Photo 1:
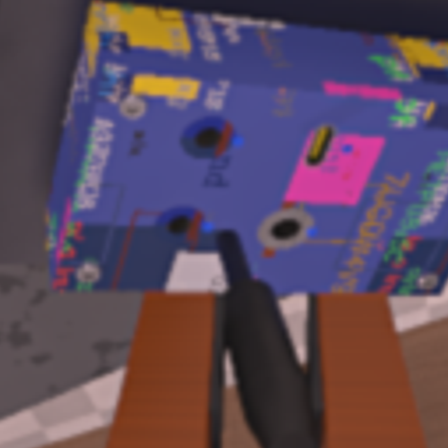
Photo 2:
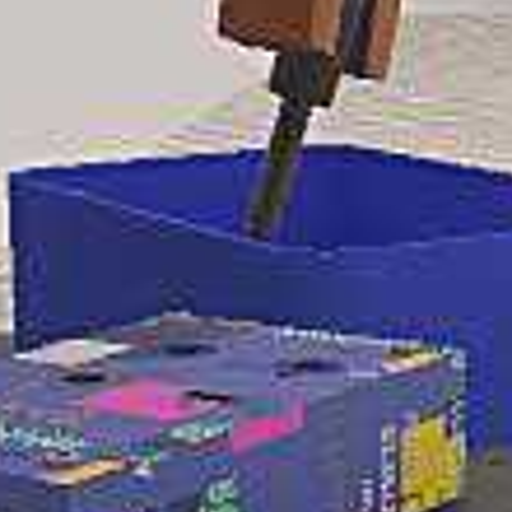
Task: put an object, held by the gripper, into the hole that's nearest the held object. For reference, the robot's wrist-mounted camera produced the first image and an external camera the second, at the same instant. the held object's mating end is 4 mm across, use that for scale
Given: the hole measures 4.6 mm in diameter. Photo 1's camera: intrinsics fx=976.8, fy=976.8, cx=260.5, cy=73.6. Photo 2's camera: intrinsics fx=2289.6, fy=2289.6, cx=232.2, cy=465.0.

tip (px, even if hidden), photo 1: (226, 238)
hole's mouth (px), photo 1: (208, 138)
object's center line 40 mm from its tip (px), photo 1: (279, 411)
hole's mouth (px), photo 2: (308, 367)
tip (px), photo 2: (259, 235)
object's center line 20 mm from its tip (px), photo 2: (303, 81)
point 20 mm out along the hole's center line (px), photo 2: (305, 209)
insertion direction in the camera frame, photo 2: [0.02, 0.97, 0.25]
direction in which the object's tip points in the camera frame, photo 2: [-0.27, 0.91, 0.32]
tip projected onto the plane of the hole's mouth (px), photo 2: (261, 364)
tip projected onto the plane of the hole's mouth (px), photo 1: (207, 166)
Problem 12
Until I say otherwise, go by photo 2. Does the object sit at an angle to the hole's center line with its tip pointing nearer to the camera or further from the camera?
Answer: further
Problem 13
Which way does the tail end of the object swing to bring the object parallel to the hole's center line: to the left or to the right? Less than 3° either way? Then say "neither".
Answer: left
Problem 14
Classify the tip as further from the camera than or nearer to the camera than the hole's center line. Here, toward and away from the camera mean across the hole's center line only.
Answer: further
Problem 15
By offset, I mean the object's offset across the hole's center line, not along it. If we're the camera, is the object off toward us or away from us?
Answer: away from us
